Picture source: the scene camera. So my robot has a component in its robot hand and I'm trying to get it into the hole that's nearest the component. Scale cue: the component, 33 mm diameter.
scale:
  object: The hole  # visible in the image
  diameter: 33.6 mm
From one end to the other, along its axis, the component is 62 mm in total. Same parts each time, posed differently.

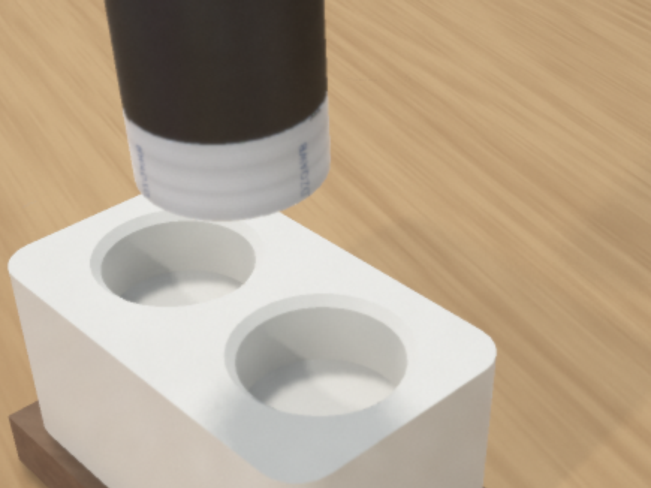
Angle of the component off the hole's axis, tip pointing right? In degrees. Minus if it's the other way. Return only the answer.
1

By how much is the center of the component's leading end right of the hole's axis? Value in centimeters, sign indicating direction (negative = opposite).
-1.43

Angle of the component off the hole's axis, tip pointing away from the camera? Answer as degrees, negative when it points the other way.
2
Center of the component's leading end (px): [232, 167]
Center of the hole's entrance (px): [321, 350]
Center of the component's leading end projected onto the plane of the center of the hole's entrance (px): [247, 359]
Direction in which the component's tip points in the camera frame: [0.03, 0.75, 0.66]

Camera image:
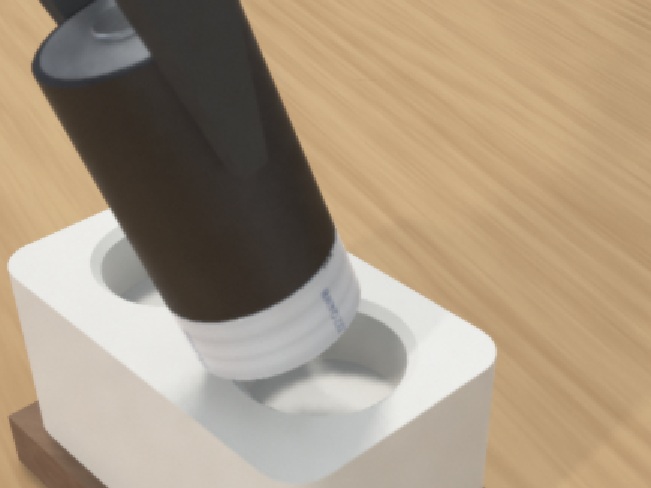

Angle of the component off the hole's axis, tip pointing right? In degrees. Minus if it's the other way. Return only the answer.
19

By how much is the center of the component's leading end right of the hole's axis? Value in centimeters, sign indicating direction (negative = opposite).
-0.82

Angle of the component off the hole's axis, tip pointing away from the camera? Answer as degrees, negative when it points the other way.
2
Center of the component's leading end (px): [276, 316]
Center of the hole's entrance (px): [321, 350]
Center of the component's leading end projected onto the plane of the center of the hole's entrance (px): [278, 366]
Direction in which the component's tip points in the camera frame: [0.33, 0.70, 0.63]

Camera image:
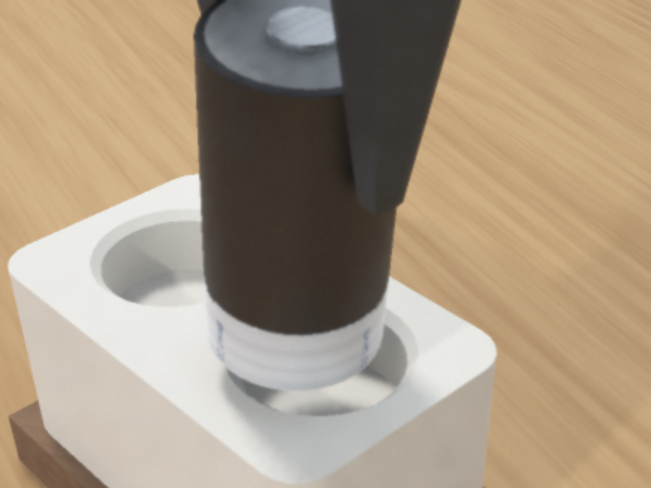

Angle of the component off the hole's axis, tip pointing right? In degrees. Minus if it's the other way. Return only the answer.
-3

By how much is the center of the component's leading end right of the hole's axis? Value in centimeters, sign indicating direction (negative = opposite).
-0.49

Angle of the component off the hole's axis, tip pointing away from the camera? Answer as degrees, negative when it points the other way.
7
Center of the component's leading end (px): [294, 327]
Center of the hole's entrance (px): [321, 350]
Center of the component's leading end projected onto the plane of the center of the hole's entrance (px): [295, 361]
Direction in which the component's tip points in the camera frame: [-0.05, 0.70, 0.72]

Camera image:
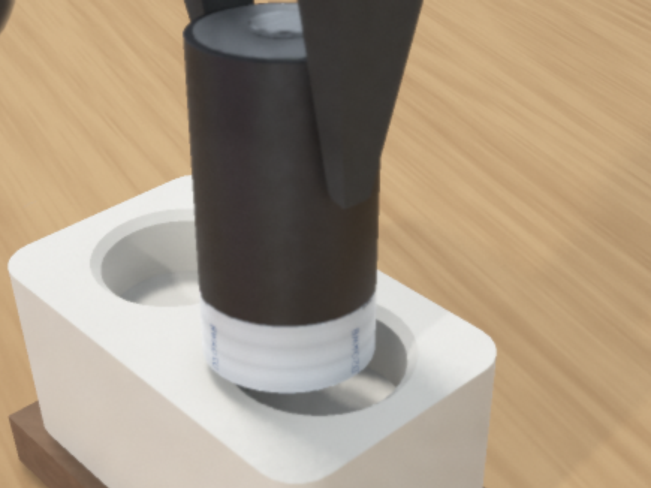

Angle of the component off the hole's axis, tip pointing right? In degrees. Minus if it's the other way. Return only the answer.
-1

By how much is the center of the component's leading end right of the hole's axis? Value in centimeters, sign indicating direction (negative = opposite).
-0.62

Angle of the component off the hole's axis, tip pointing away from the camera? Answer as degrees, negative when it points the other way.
-7
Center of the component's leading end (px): [288, 345]
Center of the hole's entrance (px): [321, 350]
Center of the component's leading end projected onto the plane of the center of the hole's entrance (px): [289, 353]
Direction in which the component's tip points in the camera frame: [-0.01, 0.84, 0.54]

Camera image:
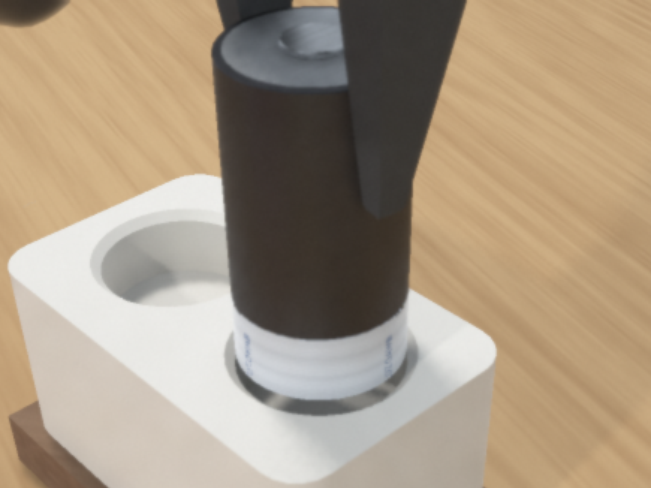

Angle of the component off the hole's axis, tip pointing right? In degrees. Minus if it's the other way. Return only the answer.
0

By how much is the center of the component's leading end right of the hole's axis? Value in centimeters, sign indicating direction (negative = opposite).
0.00

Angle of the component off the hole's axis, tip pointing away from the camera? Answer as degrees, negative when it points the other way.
0
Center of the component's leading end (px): [321, 344]
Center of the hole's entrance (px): [321, 350]
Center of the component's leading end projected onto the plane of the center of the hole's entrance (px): [321, 350]
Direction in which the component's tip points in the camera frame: [0.01, 0.77, 0.63]

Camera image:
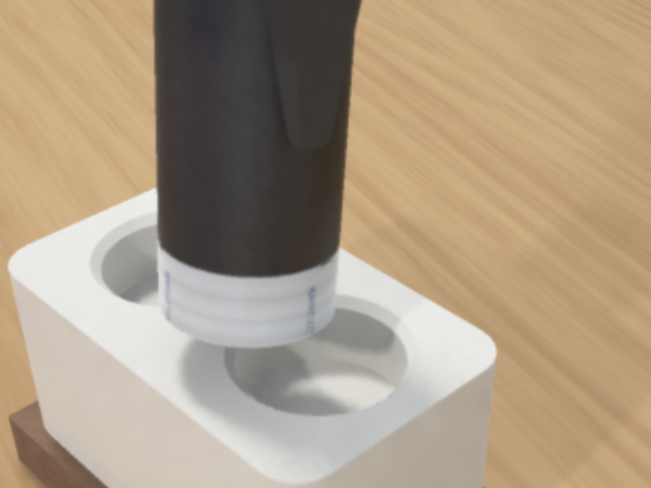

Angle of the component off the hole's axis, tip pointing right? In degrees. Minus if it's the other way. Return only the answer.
-5

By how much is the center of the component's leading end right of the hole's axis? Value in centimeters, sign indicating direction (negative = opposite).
-1.36

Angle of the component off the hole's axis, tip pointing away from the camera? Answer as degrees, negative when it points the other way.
-8
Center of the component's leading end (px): [247, 304]
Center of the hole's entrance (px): [321, 350]
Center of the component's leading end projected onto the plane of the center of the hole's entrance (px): [250, 349]
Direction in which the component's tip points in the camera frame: [-0.06, 0.85, 0.52]
